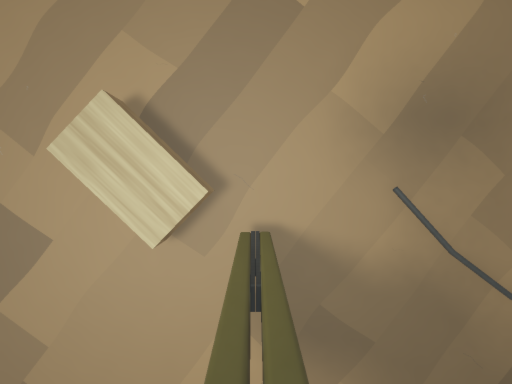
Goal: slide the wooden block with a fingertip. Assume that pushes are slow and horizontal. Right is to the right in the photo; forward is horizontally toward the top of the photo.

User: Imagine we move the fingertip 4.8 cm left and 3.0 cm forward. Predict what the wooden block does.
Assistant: It slides along with almost no turn.

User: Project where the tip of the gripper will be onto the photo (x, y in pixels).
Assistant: [170, 191]

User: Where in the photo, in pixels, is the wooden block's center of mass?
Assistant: [136, 170]

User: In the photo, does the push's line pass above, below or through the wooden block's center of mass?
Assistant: Through it

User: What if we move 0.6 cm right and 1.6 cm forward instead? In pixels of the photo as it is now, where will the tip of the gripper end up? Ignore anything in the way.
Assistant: [264, 214]

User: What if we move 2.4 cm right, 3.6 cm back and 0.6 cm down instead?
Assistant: [294, 298]

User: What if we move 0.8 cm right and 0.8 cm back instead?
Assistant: [268, 255]

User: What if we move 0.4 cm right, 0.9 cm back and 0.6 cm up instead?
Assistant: [263, 261]

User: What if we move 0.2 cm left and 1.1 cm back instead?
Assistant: [251, 261]

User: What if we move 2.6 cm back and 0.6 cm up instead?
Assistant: [255, 290]
